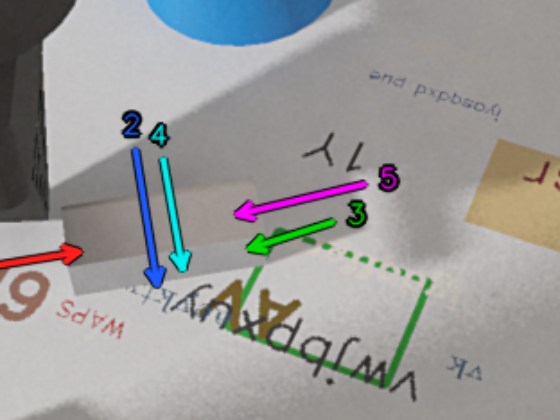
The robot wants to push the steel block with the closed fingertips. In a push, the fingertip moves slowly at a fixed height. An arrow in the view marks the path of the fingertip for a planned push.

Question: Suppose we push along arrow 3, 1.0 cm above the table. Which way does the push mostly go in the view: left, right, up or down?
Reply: left

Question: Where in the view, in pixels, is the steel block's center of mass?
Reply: (164, 235)

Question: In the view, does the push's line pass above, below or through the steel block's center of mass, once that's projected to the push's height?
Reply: Below it

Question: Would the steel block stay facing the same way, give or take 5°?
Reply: No
